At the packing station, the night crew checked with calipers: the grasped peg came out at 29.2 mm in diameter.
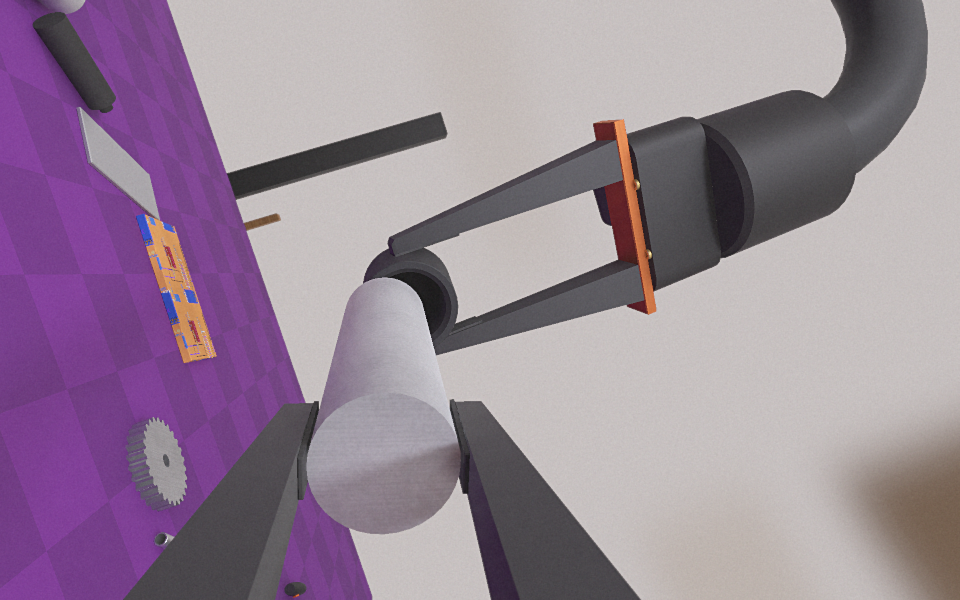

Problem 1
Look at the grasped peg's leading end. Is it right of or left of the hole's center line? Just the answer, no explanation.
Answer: Left
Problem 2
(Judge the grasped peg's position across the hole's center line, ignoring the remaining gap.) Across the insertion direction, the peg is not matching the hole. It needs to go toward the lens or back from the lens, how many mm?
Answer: Back from the lens, 3.2 mm.
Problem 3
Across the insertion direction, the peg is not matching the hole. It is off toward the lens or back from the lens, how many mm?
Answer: Toward the lens, 3.2 mm.
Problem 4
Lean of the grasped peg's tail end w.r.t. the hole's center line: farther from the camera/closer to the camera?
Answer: Closer
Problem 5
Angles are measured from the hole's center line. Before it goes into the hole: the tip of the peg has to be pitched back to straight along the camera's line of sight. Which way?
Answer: Toward the lens
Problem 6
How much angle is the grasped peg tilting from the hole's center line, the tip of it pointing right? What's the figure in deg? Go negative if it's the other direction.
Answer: -0.5
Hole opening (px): (409, 308)
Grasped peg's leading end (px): (384, 316)
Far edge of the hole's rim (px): (411, 343)
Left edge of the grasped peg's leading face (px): (344, 318)
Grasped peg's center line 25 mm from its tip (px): (384, 333)
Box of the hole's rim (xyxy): [372, 273, 446, 343]
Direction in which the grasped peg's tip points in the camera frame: [-0.16, -0.20, 0.97]
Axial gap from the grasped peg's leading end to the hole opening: 18.1 mm
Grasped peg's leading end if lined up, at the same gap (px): (411, 323)
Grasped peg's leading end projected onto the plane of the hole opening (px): (385, 302)
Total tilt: 4.1 deg
